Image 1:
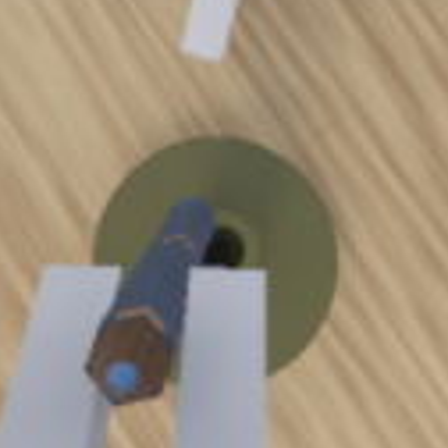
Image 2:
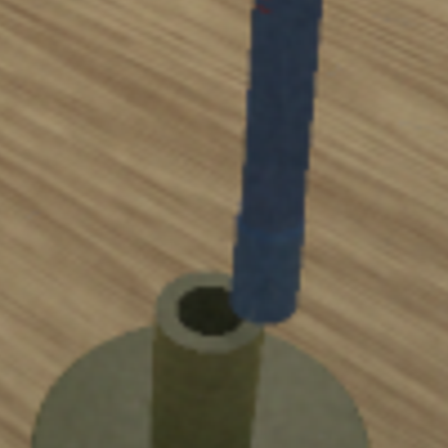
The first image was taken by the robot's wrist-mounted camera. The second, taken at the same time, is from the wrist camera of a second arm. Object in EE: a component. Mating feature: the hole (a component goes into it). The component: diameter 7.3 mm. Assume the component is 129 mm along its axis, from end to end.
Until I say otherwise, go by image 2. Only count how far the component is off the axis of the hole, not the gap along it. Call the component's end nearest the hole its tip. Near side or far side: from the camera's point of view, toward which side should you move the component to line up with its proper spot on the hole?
Far side
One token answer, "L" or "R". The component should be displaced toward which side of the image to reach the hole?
L
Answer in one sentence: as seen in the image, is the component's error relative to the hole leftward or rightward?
Its error is rightward.
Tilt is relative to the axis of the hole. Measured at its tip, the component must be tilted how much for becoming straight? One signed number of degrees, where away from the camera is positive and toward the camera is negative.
+6°
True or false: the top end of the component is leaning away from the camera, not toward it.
True
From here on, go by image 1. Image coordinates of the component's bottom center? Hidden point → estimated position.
[192, 220]
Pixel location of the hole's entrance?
[219, 250]
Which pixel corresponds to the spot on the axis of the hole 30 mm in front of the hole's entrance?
[219, 250]
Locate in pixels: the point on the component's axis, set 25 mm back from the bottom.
[185, 236]
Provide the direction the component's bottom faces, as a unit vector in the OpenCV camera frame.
[0.00, 0.14, 0.99]
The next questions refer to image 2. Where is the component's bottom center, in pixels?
[263, 309]
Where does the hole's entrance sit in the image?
[210, 310]
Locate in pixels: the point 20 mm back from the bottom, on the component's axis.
[275, 156]
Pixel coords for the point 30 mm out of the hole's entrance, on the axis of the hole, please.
[226, 97]
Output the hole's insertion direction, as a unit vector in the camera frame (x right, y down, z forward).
[0.01, 0.71, 0.70]
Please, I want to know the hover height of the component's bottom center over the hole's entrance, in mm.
3.7 mm
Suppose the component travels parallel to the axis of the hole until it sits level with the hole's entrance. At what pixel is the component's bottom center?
[260, 333]
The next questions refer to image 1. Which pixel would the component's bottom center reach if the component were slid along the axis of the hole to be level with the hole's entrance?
[192, 220]
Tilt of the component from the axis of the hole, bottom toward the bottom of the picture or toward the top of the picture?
up
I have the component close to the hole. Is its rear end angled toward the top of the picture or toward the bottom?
Bottom
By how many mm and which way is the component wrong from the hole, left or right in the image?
4.4 mm left
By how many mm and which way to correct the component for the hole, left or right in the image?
4.4 mm right
